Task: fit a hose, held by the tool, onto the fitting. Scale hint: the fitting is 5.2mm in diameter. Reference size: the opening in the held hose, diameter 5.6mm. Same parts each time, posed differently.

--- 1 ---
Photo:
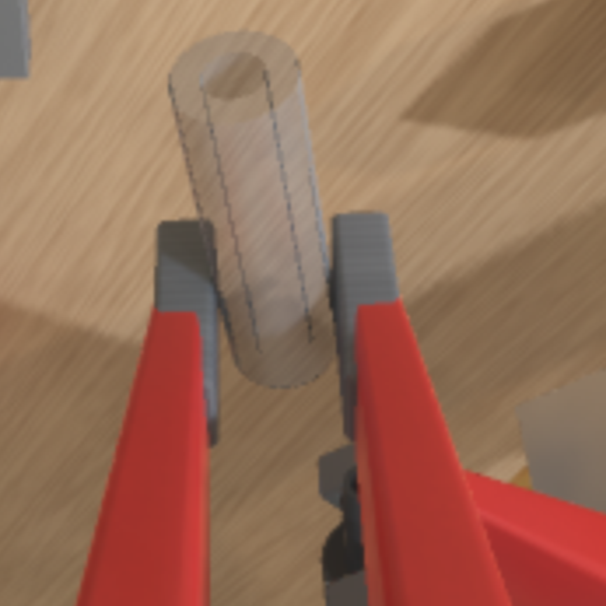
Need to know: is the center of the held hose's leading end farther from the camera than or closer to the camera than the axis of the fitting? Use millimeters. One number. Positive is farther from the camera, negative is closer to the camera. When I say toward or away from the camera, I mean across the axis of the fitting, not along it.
0
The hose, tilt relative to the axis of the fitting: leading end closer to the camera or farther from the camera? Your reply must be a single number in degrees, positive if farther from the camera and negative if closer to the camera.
-2
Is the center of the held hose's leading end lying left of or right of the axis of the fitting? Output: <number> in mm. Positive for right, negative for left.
-7

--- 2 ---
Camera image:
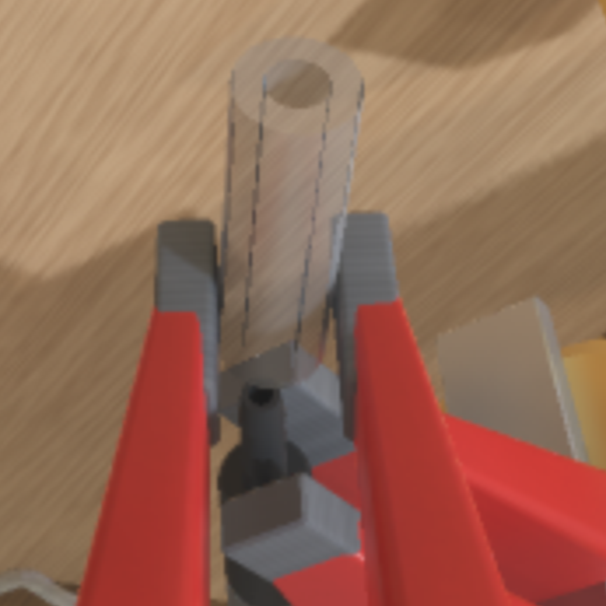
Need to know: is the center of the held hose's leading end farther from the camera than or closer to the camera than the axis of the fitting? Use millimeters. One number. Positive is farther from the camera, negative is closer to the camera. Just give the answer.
0
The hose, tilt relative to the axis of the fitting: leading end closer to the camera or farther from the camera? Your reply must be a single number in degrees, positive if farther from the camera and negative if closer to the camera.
-1
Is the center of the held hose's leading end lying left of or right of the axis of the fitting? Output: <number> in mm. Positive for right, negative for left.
1
